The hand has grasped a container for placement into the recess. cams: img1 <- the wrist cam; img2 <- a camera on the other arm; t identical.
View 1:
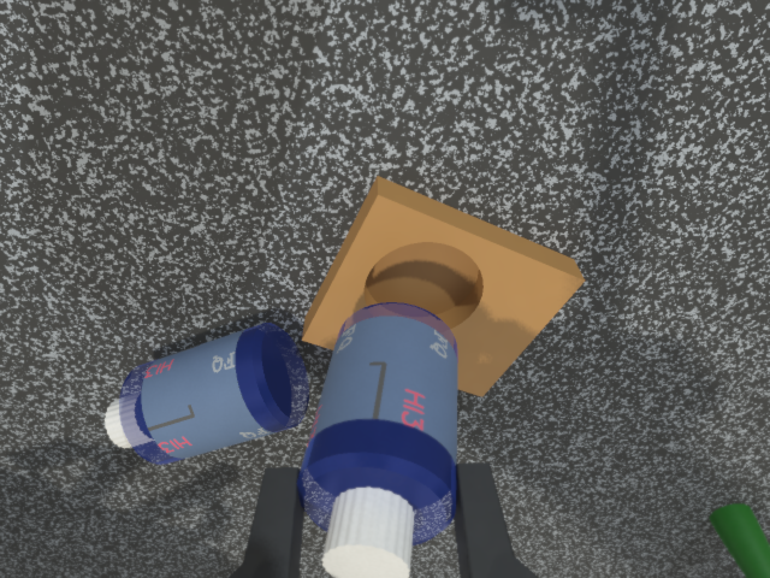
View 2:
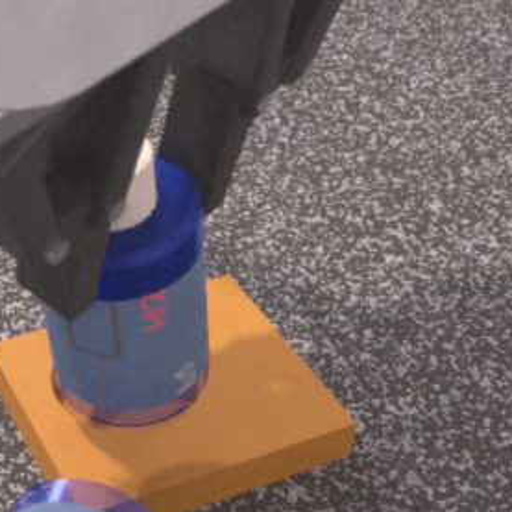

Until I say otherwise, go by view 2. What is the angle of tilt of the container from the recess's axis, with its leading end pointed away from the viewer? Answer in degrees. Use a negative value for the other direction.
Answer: 6

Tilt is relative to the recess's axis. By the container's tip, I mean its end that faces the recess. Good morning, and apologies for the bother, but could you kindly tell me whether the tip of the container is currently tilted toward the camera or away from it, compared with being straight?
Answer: Away

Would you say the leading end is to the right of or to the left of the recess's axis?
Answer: right

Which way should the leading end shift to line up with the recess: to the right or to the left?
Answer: left

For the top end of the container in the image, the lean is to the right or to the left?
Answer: left

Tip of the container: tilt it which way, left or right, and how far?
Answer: 6° to the left

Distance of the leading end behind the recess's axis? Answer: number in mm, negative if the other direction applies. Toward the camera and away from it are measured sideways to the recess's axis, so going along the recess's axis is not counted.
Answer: -12

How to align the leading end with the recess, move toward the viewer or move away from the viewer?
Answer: away
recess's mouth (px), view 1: x=423, y=292
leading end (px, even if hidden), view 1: x=397, y=345
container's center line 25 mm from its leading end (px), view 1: x=387, y=412
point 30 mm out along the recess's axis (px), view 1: x=433, y=364
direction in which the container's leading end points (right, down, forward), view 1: [0.12, -0.60, 0.79]
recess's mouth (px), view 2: x=125, y=377
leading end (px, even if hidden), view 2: x=132, y=370
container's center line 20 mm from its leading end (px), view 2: x=125, y=311
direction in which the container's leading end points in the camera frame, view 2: [0.16, 0.72, 0.67]
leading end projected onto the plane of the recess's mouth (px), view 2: x=130, y=413
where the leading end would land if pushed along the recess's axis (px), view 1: x=395, y=313
